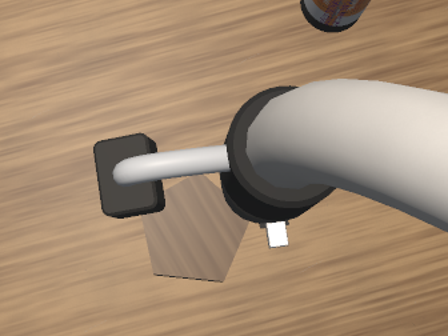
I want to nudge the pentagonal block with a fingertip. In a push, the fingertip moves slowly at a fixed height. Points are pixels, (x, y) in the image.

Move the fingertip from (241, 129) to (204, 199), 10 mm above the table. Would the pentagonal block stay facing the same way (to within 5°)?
Yes.

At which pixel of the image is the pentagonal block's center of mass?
(192, 230)
